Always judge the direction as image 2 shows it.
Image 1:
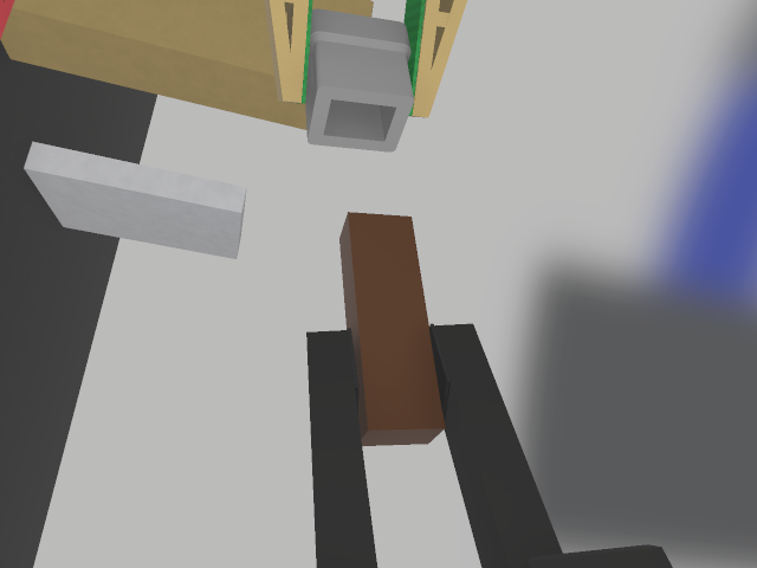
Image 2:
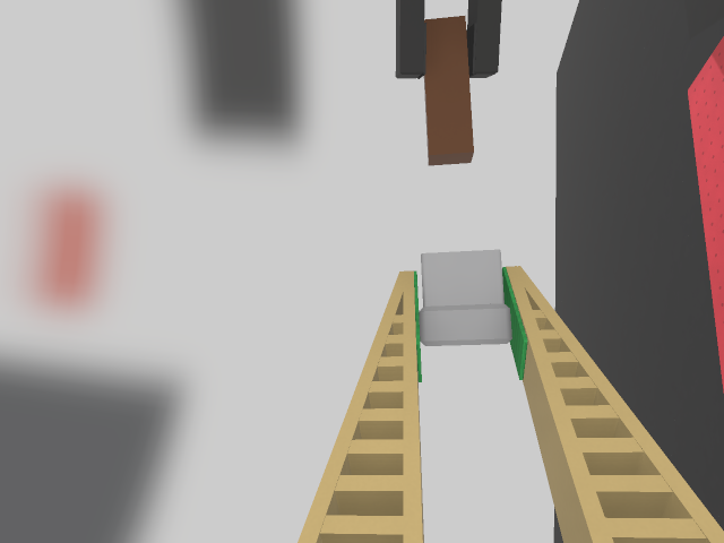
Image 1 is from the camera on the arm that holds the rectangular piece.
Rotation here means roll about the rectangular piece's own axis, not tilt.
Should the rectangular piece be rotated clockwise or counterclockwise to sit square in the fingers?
clockwise
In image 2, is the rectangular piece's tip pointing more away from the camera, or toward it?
toward
